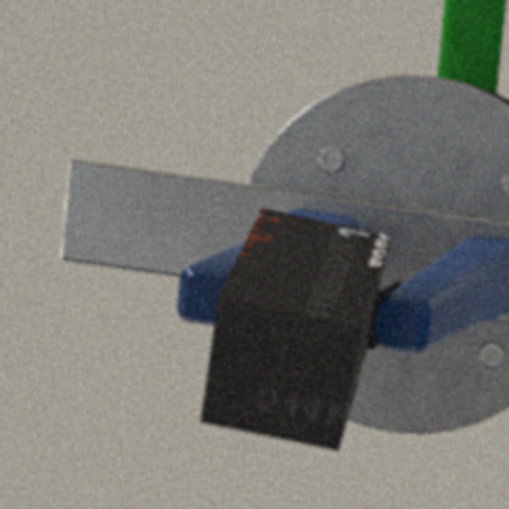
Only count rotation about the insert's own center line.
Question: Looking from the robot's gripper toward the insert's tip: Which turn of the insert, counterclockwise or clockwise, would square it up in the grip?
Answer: Clockwise
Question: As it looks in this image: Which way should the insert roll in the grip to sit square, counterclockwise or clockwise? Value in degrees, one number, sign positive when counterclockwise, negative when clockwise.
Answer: 5.7
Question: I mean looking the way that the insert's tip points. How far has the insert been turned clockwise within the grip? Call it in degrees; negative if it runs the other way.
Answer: -5.7
